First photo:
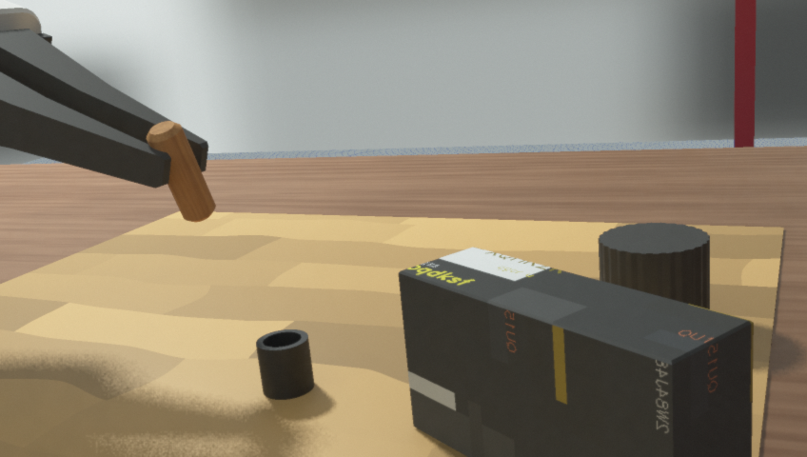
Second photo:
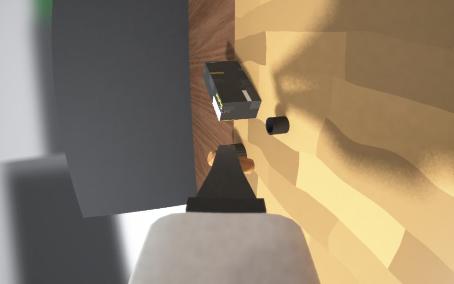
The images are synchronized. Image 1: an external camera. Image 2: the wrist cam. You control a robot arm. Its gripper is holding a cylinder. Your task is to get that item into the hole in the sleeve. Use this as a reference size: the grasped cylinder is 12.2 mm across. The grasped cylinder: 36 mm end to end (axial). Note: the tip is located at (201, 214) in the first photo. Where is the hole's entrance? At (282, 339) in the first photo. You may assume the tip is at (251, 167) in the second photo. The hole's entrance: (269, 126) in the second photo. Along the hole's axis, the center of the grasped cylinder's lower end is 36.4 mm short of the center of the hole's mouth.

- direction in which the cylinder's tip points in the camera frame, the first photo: [0.22, 0.79, 0.57]
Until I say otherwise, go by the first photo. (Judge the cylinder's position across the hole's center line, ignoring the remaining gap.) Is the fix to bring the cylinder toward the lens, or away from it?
Toward the lens, 39 mm.
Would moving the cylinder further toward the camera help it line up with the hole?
Yes
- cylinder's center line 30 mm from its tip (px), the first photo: (169, 143)
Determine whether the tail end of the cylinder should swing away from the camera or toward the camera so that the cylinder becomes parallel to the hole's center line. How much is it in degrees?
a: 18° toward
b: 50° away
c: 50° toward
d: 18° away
d
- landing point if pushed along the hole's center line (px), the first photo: (216, 310)
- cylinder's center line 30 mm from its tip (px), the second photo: (217, 158)
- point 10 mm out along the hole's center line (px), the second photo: (260, 127)
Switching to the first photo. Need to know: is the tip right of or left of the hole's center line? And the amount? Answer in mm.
left, 21 mm
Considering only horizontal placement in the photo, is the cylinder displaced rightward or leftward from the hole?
It's displaced leftward.
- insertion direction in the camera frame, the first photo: [0.09, 0.96, 0.26]
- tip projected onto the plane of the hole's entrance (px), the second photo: (290, 160)
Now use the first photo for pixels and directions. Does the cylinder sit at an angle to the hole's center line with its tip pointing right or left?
right
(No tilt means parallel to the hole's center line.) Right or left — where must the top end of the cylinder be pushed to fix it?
It must be pushed to the right.
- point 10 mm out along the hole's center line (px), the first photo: (278, 310)
